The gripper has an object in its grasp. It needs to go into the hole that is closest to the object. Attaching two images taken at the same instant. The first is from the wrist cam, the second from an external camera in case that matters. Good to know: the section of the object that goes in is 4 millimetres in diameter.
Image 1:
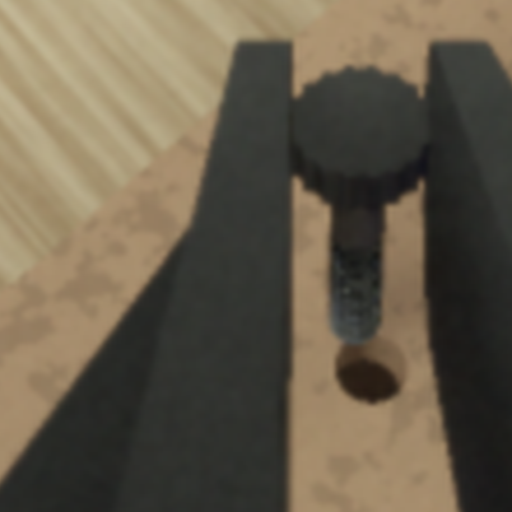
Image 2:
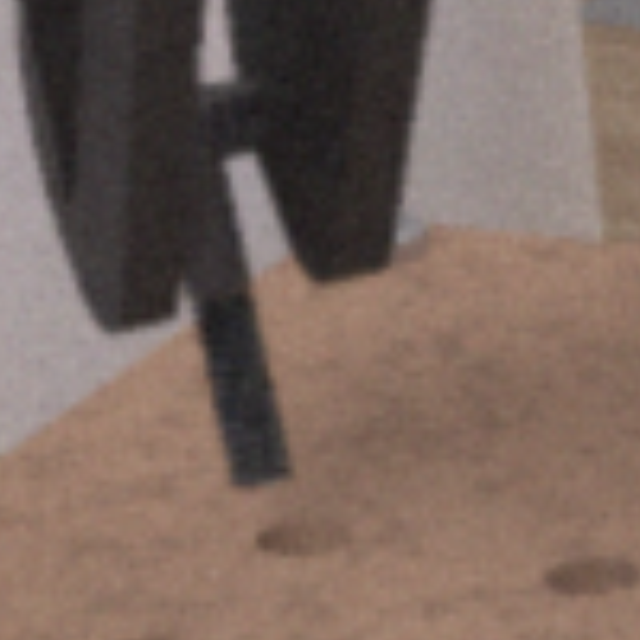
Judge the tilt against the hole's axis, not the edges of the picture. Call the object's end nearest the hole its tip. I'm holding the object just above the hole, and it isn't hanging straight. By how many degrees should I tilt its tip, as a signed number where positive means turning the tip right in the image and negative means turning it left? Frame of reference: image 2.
-6.1°
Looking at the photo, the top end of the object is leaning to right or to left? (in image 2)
left
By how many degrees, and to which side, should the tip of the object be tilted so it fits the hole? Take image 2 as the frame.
6.1° to the left
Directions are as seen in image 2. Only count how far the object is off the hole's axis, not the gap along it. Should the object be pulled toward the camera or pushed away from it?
pulled
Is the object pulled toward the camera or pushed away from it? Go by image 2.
pushed
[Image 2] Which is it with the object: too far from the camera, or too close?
Too far from the camera, 1.9 mm.
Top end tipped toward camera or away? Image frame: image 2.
away
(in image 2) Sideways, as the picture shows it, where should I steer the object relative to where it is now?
Further right
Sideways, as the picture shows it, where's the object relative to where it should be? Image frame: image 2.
Too far left
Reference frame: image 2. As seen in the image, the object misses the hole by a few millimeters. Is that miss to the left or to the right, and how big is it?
To the left, 1.9 mm
